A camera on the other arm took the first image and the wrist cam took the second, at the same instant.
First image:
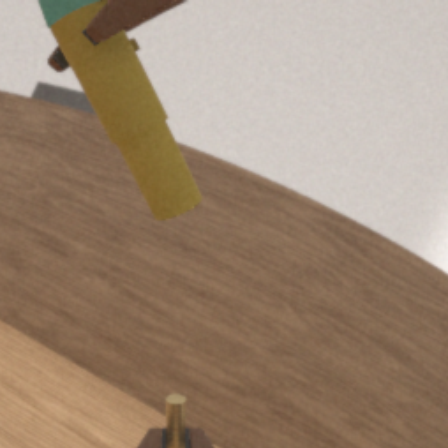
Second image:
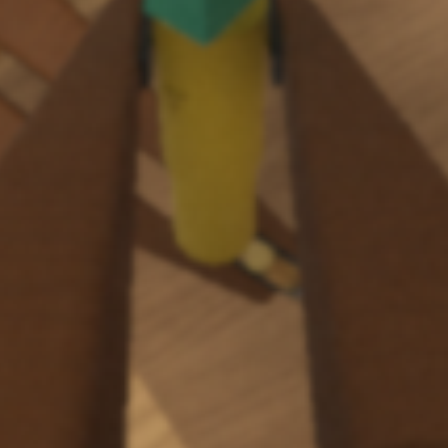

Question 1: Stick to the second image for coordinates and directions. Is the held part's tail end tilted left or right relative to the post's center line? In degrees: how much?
Right, 9°
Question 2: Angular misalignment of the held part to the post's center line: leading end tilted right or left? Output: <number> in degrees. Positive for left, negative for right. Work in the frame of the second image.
+9
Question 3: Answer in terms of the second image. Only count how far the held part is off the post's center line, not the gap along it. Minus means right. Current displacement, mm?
-1.2 mm
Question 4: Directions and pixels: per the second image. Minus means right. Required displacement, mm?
1.2 mm
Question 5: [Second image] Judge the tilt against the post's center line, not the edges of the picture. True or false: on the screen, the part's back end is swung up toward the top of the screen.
True
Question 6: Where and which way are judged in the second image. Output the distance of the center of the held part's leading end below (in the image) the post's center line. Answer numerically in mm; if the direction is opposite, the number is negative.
+1.3
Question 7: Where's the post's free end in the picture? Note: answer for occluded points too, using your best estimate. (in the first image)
(176,399)
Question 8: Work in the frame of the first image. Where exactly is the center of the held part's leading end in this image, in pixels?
(178,208)
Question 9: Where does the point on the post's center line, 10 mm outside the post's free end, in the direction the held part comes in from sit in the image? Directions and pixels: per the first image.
(176,370)
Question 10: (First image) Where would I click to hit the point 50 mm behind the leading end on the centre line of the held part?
(94,43)
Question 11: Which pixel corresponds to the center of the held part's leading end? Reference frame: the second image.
(214,229)
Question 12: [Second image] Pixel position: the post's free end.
(258,256)
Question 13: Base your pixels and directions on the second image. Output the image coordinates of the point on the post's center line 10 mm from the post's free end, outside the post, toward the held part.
(251,251)
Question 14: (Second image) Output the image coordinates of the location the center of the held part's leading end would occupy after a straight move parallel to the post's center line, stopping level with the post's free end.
(263,262)
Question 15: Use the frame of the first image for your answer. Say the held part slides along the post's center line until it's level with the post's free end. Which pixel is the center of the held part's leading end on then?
(177,396)
